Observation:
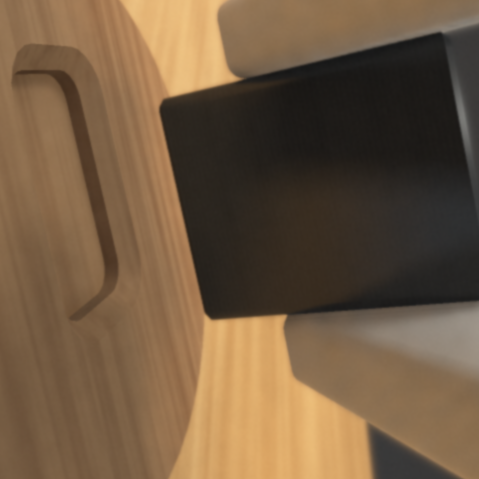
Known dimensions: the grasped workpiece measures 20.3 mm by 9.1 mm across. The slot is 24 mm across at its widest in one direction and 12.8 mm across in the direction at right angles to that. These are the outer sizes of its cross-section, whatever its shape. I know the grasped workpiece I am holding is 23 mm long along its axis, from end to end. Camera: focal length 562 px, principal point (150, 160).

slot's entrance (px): (85, 186)
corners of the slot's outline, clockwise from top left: (19, 65), (88, 66), (137, 281), (82, 331)
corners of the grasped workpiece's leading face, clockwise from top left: (157, 105), (185, 100), (226, 285), (205, 318)
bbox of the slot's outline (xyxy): [19, 65, 137, 331]
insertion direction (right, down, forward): [-0.91, 0.18, 0.38]
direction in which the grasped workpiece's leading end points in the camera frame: [-0.91, 0.18, 0.38]
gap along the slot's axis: 10 mm
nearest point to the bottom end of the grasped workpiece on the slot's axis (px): (180, 169)
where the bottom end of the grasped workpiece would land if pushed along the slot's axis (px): (102, 217)
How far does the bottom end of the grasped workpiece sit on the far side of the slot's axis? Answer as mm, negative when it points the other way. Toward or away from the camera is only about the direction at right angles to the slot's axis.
2
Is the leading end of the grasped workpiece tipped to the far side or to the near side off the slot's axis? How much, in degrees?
0°
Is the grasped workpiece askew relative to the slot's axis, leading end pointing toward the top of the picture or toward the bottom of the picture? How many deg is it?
0°
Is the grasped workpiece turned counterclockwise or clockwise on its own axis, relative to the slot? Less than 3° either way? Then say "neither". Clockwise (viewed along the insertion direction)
neither
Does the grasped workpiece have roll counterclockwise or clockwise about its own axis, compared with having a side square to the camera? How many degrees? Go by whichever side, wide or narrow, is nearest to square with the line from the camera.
10° counterclockwise
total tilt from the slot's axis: 0°
